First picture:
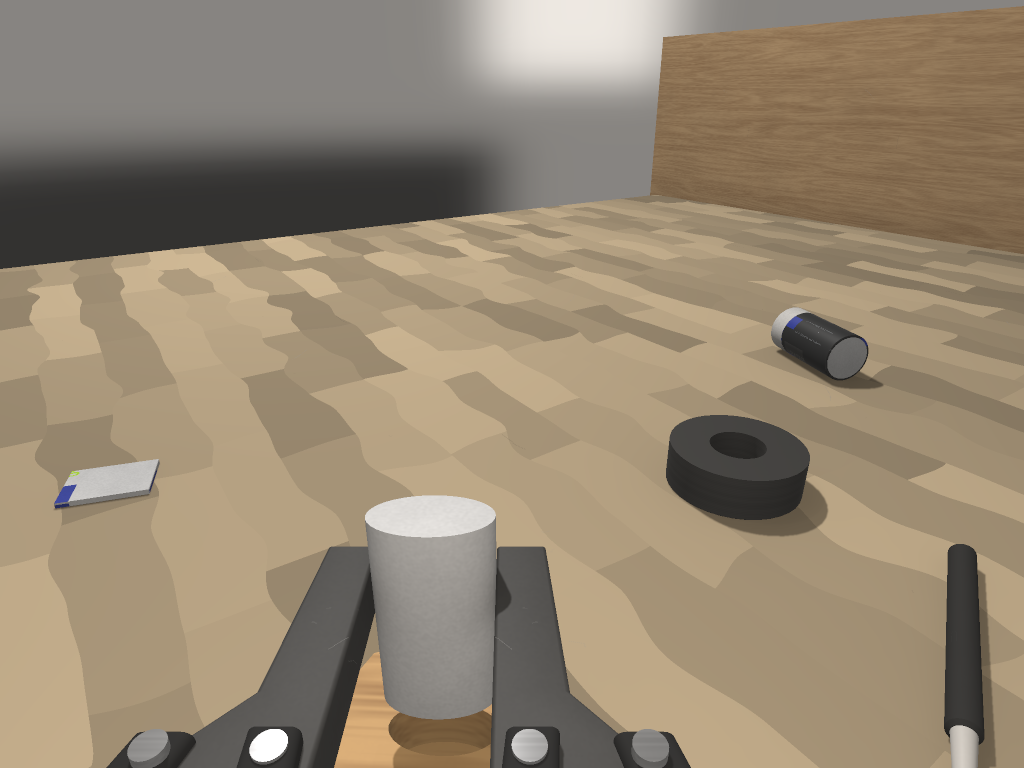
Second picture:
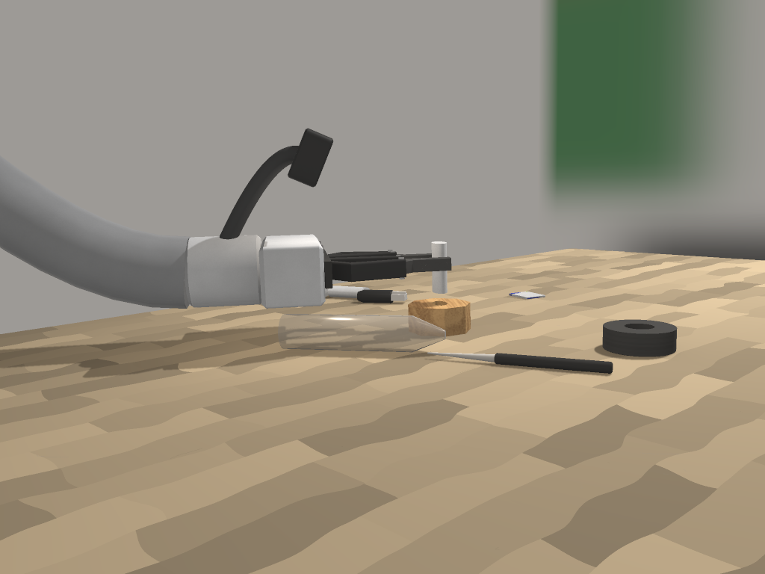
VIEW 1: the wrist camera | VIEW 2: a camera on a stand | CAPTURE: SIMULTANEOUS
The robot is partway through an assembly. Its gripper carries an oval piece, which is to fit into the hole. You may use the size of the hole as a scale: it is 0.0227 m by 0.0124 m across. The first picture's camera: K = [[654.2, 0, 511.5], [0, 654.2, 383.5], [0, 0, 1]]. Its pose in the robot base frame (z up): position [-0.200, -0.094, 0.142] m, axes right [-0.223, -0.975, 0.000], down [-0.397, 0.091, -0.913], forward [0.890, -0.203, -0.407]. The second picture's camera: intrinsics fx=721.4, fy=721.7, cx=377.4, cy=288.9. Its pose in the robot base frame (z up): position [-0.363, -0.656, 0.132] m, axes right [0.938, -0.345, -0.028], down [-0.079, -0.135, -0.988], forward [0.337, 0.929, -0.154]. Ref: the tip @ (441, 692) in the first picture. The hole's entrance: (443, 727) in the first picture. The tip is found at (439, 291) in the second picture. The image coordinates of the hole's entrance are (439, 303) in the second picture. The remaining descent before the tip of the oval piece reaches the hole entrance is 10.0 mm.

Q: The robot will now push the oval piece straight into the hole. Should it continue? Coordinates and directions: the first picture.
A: Not yet. Turn the oval piece 3.0° clockwise, as seen from its top. Then guide it straight in.
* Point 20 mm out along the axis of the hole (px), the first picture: (439, 654)
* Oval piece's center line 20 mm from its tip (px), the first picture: (436, 614)
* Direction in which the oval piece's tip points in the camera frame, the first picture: [0.00, 0.91, 0.41]
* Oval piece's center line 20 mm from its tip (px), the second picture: (439, 268)
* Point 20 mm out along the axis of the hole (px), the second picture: (439, 280)
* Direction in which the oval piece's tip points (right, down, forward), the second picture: [0.03, 0.99, 0.15]
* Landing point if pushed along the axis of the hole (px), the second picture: (439, 303)
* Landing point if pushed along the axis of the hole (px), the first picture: (443, 727)
